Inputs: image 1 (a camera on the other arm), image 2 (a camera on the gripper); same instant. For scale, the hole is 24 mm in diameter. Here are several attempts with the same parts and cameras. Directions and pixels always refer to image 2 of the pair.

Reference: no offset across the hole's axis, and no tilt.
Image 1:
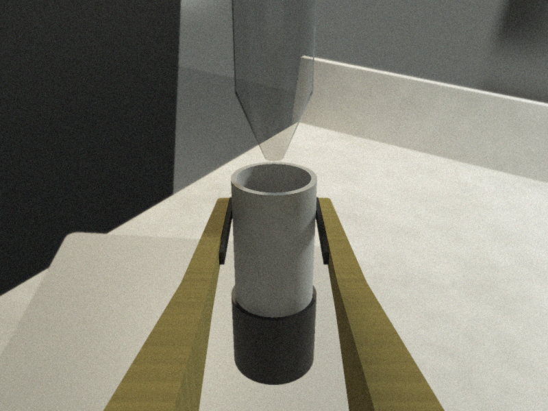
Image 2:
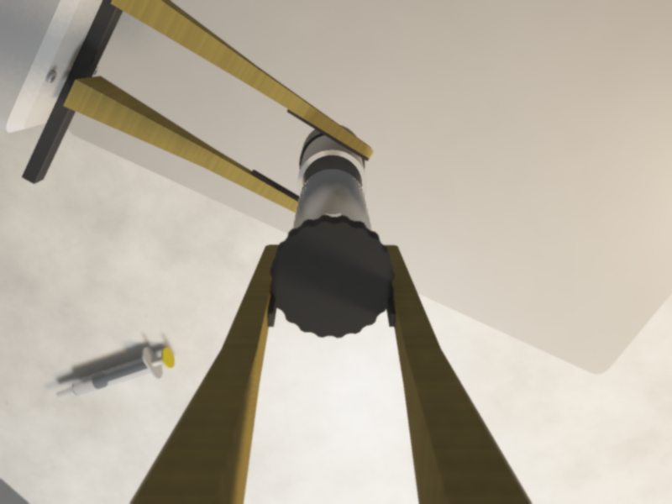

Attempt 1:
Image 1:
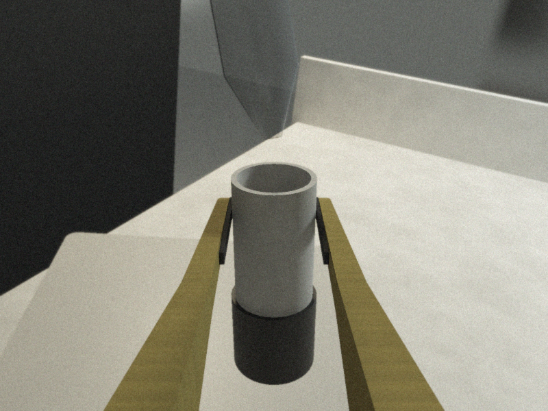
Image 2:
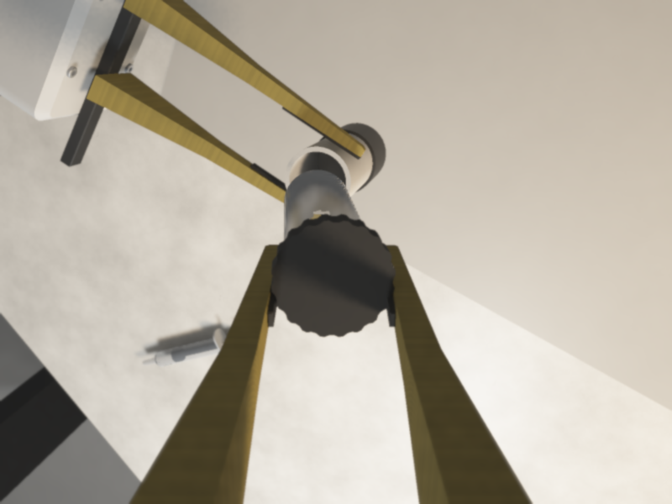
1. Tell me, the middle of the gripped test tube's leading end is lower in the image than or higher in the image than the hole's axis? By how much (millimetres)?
lower, 1 mm
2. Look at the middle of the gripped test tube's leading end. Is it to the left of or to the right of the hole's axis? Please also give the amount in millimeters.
right, 2 mm
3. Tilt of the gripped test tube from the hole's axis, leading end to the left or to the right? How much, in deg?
left, 18.8°
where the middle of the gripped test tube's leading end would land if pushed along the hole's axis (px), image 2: (322,183)

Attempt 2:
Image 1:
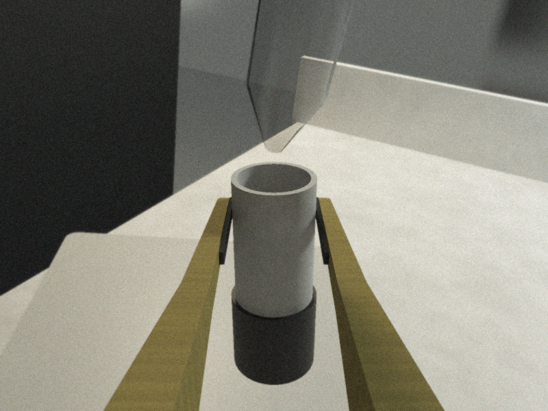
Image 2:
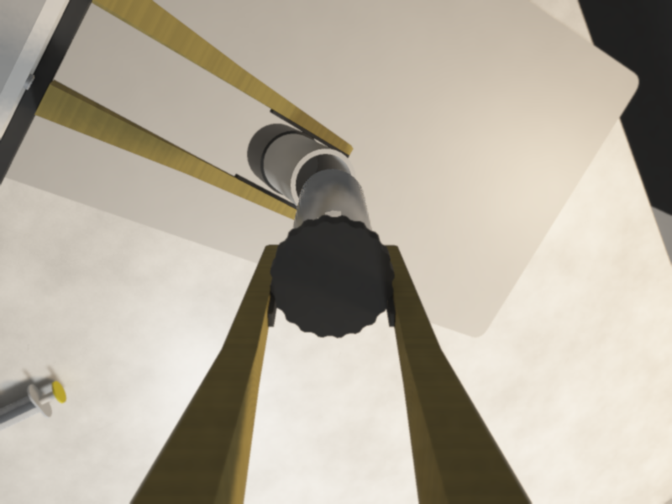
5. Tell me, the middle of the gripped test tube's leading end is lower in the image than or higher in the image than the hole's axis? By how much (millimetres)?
0 mm
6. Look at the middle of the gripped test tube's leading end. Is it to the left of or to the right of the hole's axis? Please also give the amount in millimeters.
0 mm
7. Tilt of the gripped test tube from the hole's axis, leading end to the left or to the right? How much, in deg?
right, 19.7°
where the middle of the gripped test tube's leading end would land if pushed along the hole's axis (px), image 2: (323,183)

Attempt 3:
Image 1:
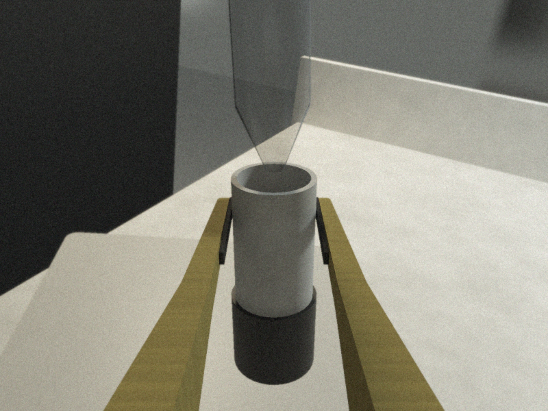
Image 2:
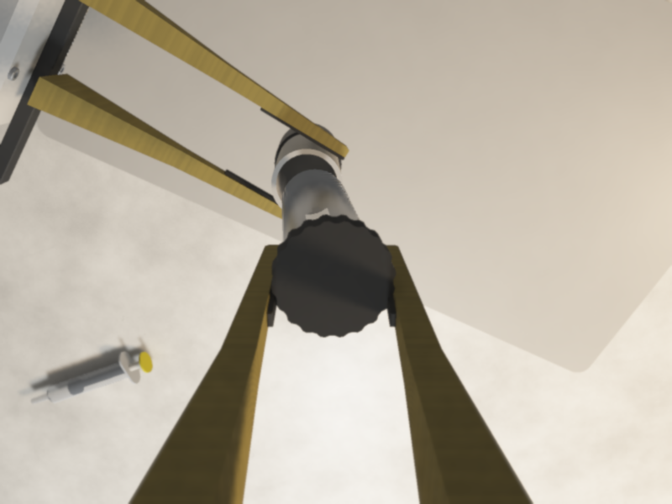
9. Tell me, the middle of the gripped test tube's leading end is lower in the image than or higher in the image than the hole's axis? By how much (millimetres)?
lower, 1 mm
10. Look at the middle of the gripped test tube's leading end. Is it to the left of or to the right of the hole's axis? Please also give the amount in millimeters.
right, 2 mm
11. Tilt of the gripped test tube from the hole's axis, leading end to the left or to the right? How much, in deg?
left, 3.3°
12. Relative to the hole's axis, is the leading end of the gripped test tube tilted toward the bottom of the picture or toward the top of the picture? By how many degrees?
down, 0.1°
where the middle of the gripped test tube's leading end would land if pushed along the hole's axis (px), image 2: (311,188)
